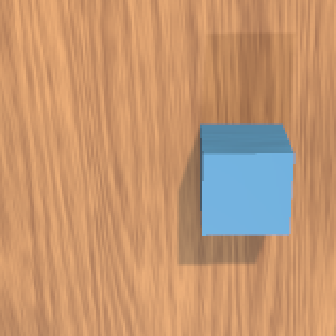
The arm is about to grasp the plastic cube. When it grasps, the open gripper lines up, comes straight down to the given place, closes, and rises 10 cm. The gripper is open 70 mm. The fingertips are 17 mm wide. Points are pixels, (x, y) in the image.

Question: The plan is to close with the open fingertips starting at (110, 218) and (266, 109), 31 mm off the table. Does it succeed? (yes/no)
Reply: no
